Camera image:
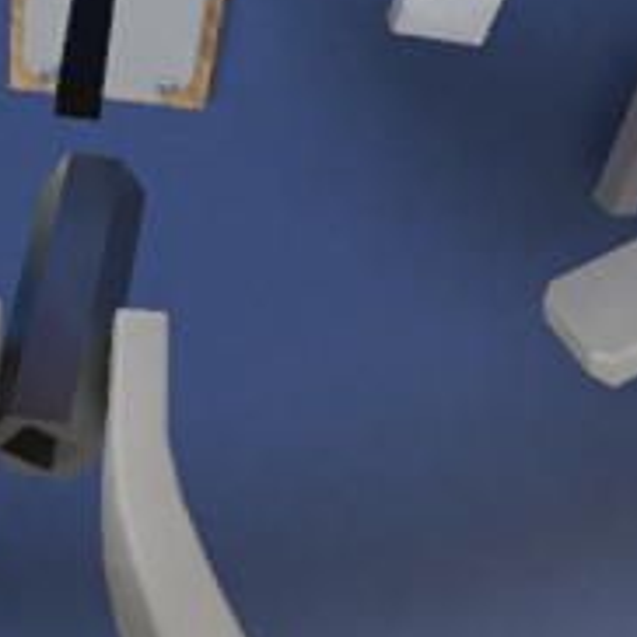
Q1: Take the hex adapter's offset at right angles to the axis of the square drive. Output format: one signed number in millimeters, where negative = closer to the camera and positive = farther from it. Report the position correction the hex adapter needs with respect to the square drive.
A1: 2
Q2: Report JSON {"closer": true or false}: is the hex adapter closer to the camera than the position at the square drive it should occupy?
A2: {"closer": true}
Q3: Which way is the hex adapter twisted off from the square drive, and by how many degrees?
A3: Clockwise, 27°
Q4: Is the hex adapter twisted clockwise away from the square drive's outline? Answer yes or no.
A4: Yes
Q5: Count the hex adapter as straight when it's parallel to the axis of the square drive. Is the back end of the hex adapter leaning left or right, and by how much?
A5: Left, 4°
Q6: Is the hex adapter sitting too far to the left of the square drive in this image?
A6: No
